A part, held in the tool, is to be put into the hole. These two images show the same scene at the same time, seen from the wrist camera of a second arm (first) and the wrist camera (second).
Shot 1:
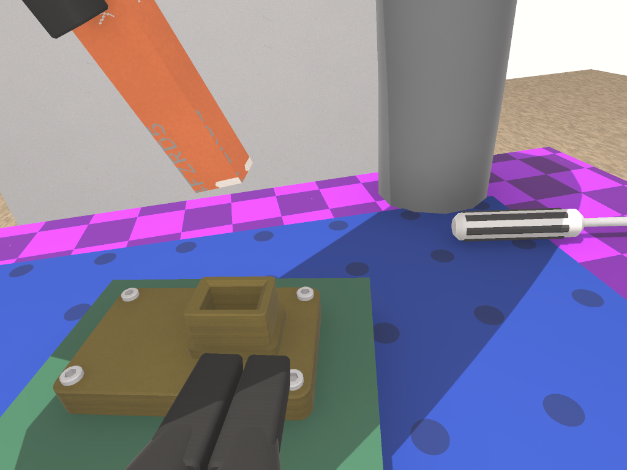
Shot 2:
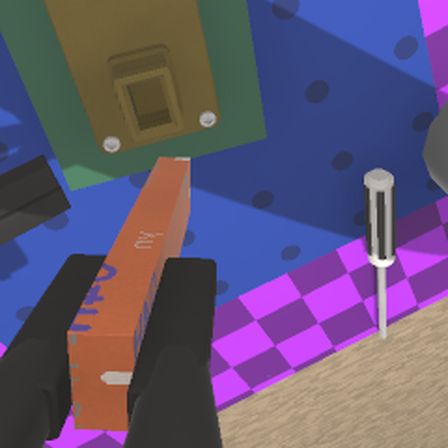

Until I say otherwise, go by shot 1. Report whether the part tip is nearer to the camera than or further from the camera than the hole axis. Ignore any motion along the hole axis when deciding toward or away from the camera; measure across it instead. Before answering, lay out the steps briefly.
Shot 1: leading end at (224, 178), hole at (231, 294)
Shot 2: leading end at (175, 183), hole at (150, 107)
Let g be the gap along the axis, d the offset away from shot 1's camera, and s the offset to the right in shot 1
s ≈ 5.3 mm
In shot 1 it looks 31.5 mm out along the axis: 0.79 g + 0.61 d - 0.02 s = 31.5
In shot 2 it looks 3.1 mm across the axis (right is positive): 0.89 d + 0.45 s = 3.1
Solving: g = 39.4 mm, d = 0.8 mm
Final answer: Further
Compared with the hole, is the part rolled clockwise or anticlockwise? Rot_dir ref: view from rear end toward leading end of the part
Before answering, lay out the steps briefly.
Across its leading end, its midline runs from (202, 183) to (247, 172)
Matched to the hole, that would run from (200, 186) to (249, 169)
So it's rolled about 12° clockwise
Final answer: Clockwise
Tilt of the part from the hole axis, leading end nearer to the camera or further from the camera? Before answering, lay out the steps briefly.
If it were straight, the part would be seen about 68° from end-on
It's seen about 65° from end-on
Its rear end leans 68 - 65 = 3° nearer to the camera, so its leading end points further from the camera
Final answer: Further
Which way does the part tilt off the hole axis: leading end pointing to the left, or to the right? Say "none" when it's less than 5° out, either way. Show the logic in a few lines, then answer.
Leading end at (224, 178)
30 mm back along its center line: (155, 77)
If it were straight, that would be at (200, 61)
The difference has a component of 47.4 px to the left
At about 4.41 px/mm, that's 47.4 / 4.41 = 10.7 mm
Its rear end leans asin(10.7 / 30) = 21° that way, so its leading end points to the right
Final answer: Right
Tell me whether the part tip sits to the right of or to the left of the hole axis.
Right
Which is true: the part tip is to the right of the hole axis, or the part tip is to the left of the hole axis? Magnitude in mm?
5.3 mm right
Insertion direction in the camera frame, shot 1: [0.07, 0.85, 0.52]
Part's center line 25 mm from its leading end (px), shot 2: (160, 224)
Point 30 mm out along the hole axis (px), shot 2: (158, 154)
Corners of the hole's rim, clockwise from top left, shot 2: (126, 88), (160, 79), (172, 124), (140, 133)
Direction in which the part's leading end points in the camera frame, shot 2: [0.04, -0.23, 0.97]
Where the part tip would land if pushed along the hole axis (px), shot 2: (161, 116)
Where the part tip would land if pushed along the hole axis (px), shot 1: (246, 288)
